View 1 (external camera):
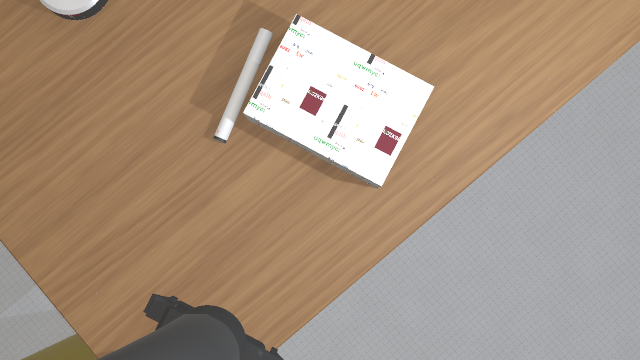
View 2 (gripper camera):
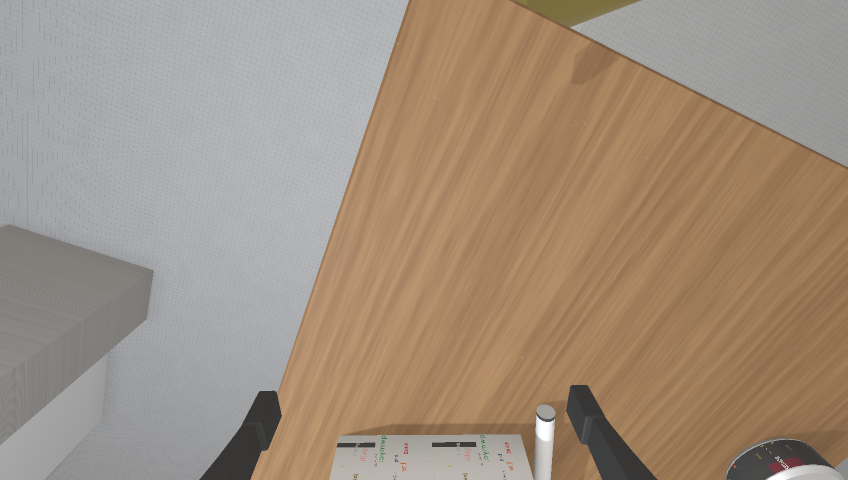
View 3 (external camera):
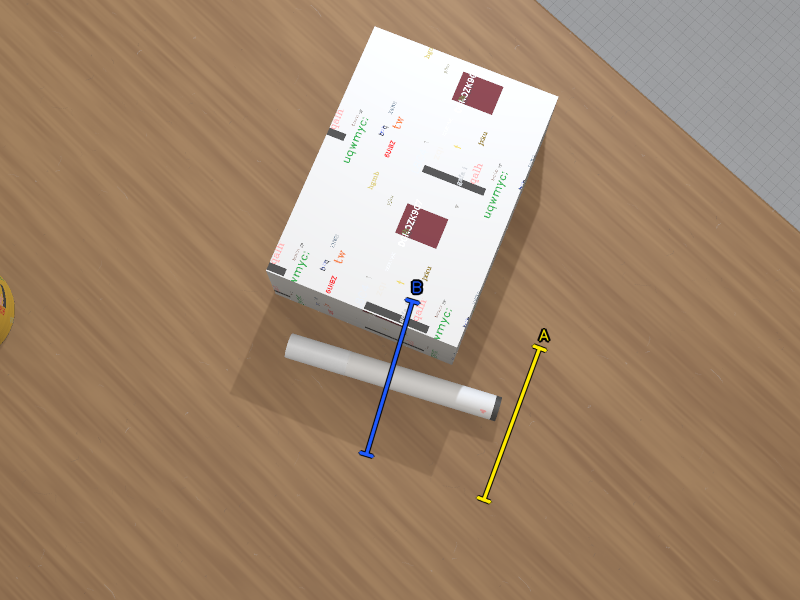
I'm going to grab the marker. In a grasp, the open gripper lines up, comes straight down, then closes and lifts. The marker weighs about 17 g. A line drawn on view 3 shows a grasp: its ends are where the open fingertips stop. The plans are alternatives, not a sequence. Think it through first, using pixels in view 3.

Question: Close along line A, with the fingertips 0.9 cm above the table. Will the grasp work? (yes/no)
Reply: Open fingertips: (483, 499) and (539, 348)
Way in: clear.
Between the pads: nothing. They close 0.6 cm to the side of it.
Answer: no

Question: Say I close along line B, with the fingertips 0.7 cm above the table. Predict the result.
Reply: Open fingertips: (366, 454) and (412, 301)
Way in: a finger hits the box at (425, 274).
Answer: A finger hits the box on the way in.
